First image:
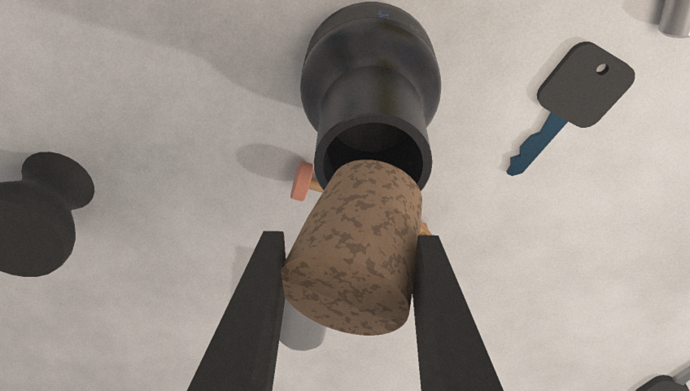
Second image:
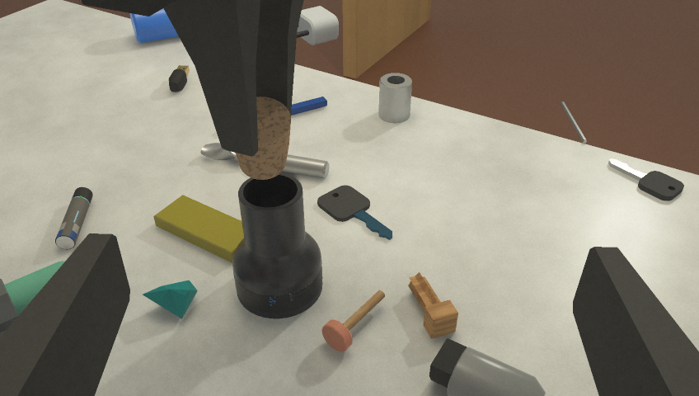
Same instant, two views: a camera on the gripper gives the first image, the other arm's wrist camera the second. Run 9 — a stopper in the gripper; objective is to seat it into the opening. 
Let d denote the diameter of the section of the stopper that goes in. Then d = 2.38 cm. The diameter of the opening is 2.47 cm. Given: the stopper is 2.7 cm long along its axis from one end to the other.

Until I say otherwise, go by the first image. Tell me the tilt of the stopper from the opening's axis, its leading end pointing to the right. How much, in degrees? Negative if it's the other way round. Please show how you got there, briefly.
Leading end at (375,195)
20 mm back along its center line: (352,267)
If it were straight, that would be at (378,257)
The difference has a component of 26.4 px to the left
At about 5.21 px/mm, that's 26.4 / 5.21 = 5.1 mm
Its rear end leans asin(5.1 / 20) = 15° that way, so its leading end points to the right
So: 15
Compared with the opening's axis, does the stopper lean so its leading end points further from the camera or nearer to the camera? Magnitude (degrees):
10° nearer
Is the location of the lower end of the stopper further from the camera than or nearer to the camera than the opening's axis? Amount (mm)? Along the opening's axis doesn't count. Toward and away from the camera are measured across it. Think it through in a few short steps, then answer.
The first image: leading end at (375,195), opening at (372,166)
The second image: leading end at (262,160), opening at (270,190)
Let g be the gap along the axis, d the offset away from the first image's camera, and s the offset to the right in the first image
s ≈ 0.4 mm
In the first image it looks 6.2 mm out along the axis: 0.55 g + 0.84 d = 6.2
In the second image it looks 13.2 mm out along the axis: 0.8 g - 0.28 d + 0.54 s = 13.2
Solving: g = 15.3 mm, d = -2.6 mm
So: 2.6 mm nearer
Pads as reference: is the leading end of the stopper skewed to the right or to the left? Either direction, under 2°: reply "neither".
Right
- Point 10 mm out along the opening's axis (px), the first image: (373,190)
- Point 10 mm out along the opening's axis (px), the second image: (268,172)
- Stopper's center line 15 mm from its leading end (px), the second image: (261,138)
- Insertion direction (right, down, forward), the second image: [0.01, 0.79, 0.62]
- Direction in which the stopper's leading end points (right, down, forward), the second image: [-0.07, 0.57, 0.82]
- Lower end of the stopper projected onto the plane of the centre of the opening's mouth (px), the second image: (265,188)
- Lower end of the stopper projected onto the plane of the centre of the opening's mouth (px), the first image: (374,157)
